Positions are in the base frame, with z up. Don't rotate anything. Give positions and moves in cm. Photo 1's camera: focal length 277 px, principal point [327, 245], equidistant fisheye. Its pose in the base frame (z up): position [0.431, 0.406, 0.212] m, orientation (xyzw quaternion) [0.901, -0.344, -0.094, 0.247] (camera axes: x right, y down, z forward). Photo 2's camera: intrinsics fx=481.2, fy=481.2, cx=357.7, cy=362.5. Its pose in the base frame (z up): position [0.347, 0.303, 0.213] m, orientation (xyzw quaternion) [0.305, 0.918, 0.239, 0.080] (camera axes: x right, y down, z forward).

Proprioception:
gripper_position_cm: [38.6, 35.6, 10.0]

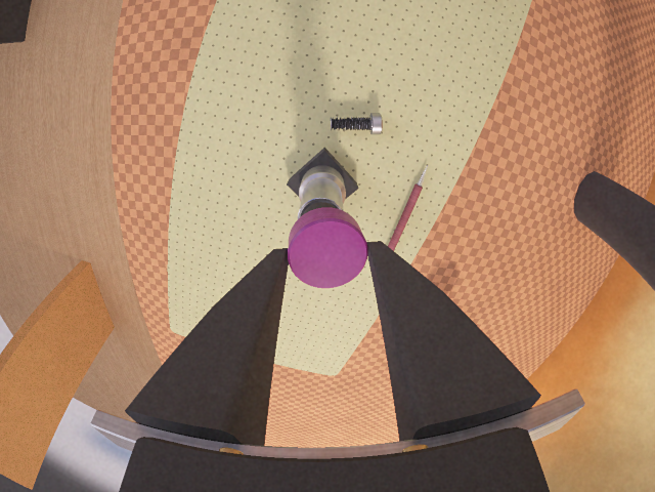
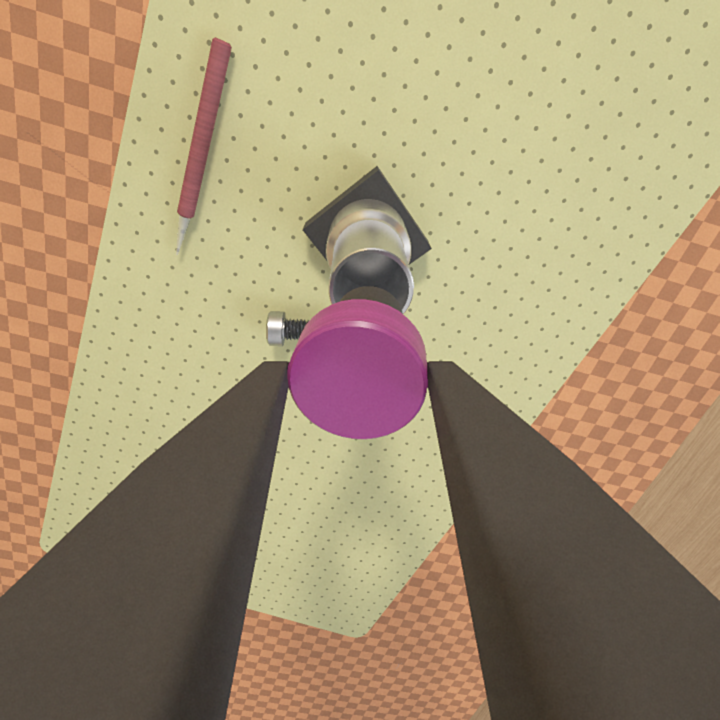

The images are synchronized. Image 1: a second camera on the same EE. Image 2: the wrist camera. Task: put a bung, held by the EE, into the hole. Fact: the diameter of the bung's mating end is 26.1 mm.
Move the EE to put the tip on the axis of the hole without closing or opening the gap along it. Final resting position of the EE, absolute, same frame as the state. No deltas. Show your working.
Now at [38.6, 35.6, 10.0]
Move by [-0.4, -0.4, 0.0]
x: 38.6 - 0.4 = 38.2
y: 35.6 - 0.4 = 35.2
z: 10.0 + 0.0 = 10.0
So: [38.2, 35.2, 10.0]
